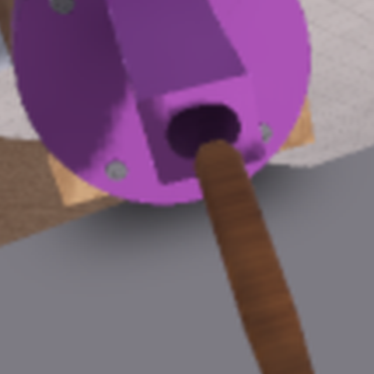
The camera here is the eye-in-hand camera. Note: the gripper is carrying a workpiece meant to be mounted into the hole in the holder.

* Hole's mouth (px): x=203, y=131
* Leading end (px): x=213, y=148
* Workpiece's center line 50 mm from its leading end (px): x=281, y=352
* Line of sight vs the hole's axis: 26 deg
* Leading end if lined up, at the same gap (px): x=218, y=167
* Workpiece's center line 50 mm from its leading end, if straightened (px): x=273, y=294
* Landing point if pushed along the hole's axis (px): x=198, y=112
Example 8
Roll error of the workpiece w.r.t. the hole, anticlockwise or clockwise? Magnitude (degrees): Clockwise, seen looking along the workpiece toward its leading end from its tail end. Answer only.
Anticlockwise, 1 deg
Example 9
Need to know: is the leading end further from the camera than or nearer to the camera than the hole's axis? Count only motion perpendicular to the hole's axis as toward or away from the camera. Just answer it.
Nearer
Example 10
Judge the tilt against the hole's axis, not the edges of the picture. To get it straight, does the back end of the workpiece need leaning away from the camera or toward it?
Toward the camera
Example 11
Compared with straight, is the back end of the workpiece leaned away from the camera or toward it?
Away from the camera
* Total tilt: 14 deg
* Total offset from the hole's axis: 4 mm
